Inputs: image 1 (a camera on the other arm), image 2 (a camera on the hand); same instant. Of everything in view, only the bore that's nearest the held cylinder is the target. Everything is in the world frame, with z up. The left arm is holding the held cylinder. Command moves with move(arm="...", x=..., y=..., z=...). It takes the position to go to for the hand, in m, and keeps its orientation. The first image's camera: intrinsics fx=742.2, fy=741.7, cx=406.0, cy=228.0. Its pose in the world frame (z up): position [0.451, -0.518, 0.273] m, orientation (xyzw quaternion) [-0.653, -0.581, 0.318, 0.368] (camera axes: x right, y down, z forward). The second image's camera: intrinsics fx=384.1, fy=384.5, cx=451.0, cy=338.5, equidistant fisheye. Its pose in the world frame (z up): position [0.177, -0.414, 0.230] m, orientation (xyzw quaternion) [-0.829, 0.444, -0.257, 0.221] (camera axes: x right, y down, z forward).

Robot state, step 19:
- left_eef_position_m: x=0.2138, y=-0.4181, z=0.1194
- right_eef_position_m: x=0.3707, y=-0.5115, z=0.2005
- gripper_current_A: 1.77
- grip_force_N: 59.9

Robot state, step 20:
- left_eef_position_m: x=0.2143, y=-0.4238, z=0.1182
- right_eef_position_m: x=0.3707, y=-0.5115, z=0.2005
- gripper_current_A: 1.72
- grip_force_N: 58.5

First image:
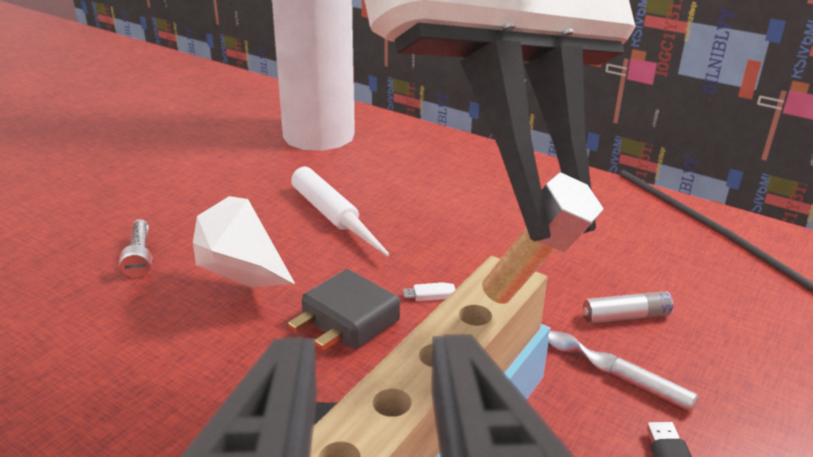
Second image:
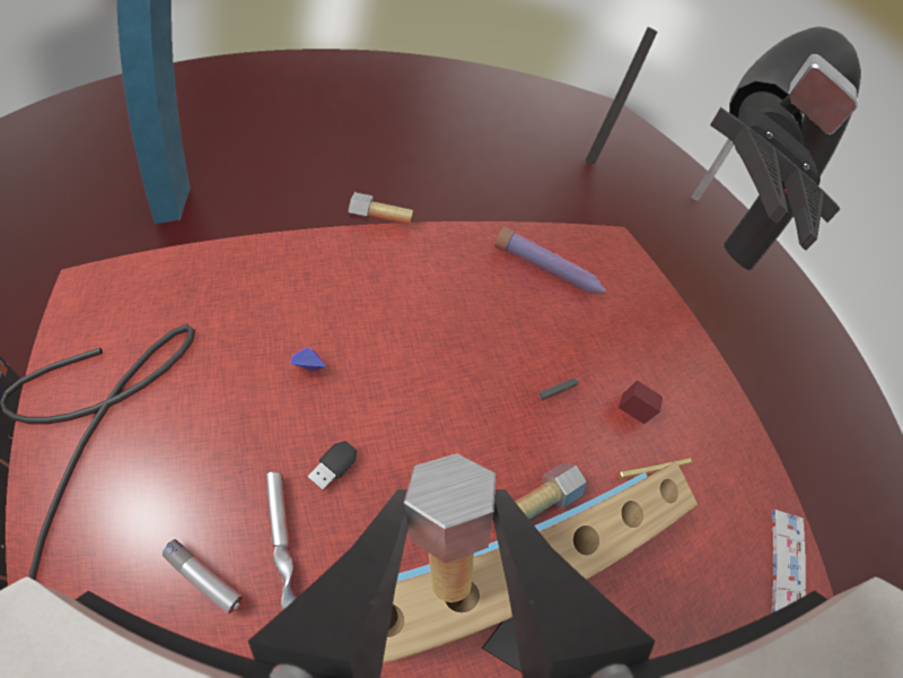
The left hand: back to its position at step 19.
move(arm="left", x=0.2138, y=-0.4181, z=0.1194)

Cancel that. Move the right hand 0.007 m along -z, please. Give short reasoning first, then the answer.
Now at x=0.3707, y=-0.5115, z=0.2005
Move by x=0.0000, y=0.0000, z=-0.0070
x: 0.3707 + 0.0000 = 0.3707
y: -0.5115 + 0.0000 = -0.5115
z: 0.2005 - 0.0070 = 0.1935
Final answer: move(arm="right", x=0.3707, y=-0.5115, z=0.1935)
